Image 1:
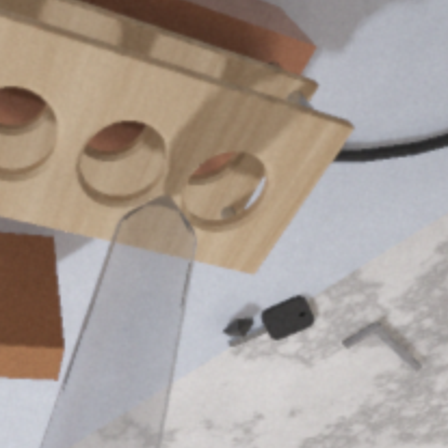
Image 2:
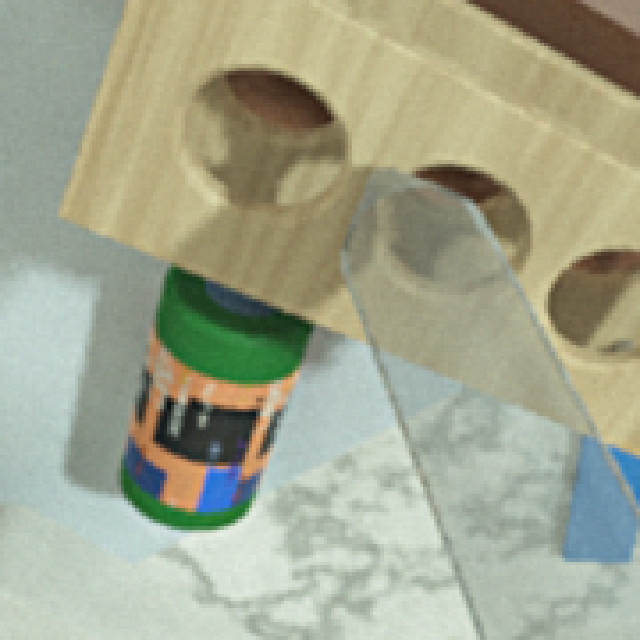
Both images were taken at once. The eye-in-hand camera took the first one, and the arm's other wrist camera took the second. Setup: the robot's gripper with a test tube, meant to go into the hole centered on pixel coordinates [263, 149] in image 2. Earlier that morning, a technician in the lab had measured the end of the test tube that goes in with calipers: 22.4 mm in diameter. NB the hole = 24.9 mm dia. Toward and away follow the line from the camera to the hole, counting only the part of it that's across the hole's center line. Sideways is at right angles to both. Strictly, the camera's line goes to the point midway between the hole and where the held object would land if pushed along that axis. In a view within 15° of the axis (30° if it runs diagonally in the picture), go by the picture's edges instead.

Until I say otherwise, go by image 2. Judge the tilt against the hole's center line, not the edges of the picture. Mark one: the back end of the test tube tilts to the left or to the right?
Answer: right

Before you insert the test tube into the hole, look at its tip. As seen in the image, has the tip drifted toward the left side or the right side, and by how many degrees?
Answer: The left side, 18 degrees

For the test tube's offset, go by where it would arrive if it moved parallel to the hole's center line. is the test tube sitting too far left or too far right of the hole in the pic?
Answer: too far right

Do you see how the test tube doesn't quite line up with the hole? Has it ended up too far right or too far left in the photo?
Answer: It's ended up too far right.

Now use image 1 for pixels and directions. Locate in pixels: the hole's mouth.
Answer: [227, 192]

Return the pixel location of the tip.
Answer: [164, 203]

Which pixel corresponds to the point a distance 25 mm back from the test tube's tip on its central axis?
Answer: [151, 252]

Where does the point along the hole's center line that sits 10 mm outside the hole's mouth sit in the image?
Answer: [236, 211]

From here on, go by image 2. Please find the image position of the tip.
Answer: [384, 182]

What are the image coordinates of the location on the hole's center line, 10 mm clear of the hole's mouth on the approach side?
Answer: [252, 179]

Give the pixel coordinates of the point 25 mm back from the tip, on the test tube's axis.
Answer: [426, 272]

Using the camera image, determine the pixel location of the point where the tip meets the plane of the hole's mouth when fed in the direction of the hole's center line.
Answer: [386, 170]

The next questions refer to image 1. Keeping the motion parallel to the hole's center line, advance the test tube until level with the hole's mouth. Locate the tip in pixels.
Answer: [162, 195]
